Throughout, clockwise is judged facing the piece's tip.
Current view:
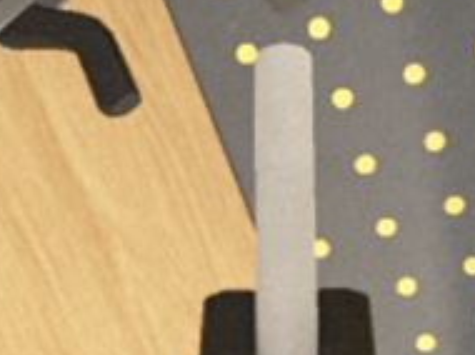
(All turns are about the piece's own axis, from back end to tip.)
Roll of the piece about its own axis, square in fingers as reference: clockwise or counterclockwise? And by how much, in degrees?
0.5 deg counterclockwise
